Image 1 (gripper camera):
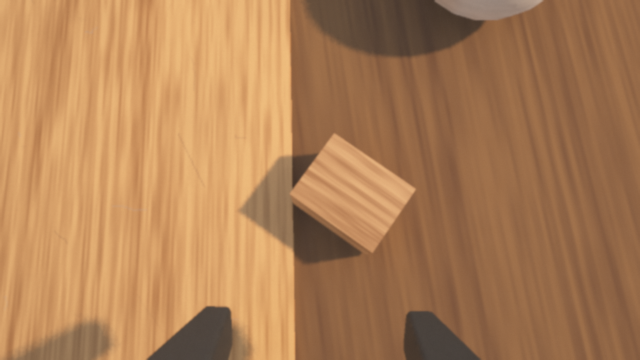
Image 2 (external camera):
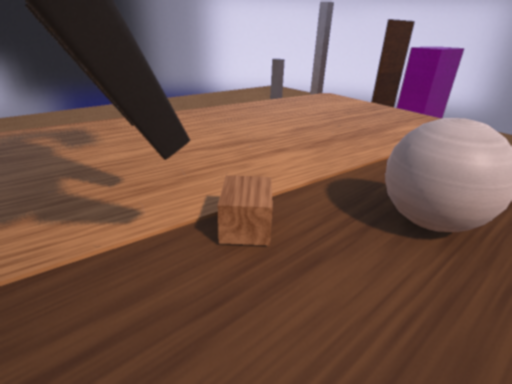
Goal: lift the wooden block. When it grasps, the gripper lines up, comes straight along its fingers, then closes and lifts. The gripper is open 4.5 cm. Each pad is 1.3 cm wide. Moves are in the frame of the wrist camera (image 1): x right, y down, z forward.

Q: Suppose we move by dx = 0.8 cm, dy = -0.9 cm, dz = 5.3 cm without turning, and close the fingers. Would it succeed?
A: No.

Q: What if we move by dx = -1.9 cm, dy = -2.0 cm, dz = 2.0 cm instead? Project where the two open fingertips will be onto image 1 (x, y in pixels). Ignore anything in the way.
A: [182, 238] and [329, 242]

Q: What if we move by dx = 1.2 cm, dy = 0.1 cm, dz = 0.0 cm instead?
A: [277, 330] and [450, 334]

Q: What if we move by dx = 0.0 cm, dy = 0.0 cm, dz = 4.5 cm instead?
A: [256, 285] and [381, 288]

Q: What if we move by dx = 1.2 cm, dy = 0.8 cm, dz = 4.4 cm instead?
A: [290, 308] and [415, 311]

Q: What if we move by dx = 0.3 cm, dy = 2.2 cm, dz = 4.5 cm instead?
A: [263, 346] and [387, 349]
